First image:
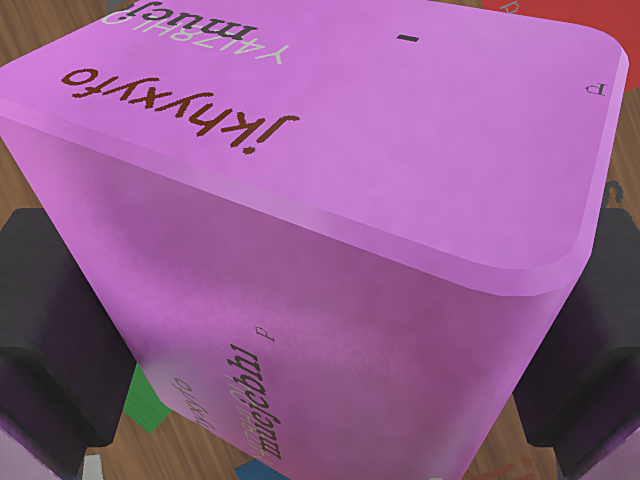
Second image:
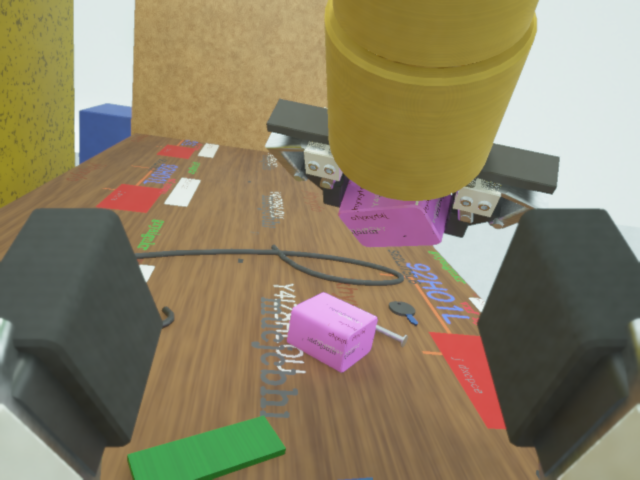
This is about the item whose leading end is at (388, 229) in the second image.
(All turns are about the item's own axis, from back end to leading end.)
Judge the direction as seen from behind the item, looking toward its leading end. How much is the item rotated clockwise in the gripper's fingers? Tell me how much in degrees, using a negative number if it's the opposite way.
+29

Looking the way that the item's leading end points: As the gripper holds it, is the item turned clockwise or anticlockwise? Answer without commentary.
clockwise

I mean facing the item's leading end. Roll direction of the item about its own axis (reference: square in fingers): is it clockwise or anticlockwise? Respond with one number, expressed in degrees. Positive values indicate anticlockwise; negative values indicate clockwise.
+29

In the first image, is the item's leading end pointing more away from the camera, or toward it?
away

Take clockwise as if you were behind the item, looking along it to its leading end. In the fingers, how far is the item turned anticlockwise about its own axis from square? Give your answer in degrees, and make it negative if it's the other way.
-29
